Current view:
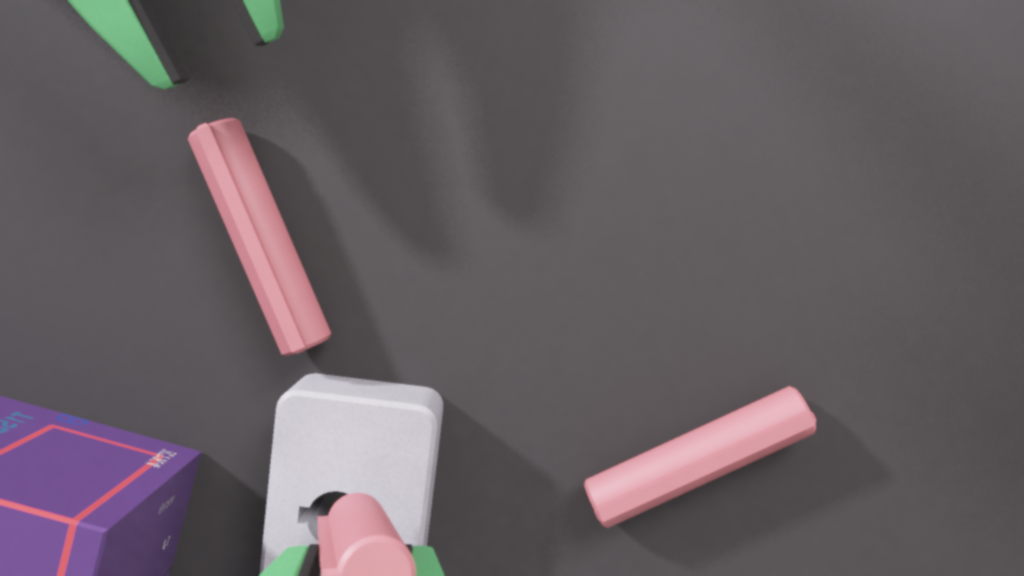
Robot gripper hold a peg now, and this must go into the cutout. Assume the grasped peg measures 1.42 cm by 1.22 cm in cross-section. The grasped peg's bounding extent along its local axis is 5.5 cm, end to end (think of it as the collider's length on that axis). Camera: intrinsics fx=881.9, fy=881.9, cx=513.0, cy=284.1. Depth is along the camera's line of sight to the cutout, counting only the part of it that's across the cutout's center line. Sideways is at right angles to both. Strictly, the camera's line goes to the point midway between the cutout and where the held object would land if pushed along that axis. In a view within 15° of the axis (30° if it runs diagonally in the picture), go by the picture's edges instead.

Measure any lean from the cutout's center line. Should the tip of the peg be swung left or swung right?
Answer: It should be swung right.

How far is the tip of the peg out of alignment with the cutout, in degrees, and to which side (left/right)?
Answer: 6 degrees, left

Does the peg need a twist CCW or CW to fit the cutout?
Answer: It needs a 7° twist CW.

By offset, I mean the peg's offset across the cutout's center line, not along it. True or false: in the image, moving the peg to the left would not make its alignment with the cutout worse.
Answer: True

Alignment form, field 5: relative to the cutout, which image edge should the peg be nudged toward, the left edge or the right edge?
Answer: Left edge

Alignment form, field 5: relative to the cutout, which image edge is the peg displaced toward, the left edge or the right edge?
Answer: Right edge

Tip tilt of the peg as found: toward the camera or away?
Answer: As found, the tip is tilted 17° away from the camera.

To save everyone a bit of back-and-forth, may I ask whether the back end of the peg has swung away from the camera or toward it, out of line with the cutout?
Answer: Toward

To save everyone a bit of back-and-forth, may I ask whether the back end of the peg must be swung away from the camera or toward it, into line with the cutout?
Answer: Away

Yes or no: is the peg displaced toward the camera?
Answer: Yes

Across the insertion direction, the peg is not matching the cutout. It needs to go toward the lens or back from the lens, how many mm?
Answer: Back from the lens, 5.6 mm.
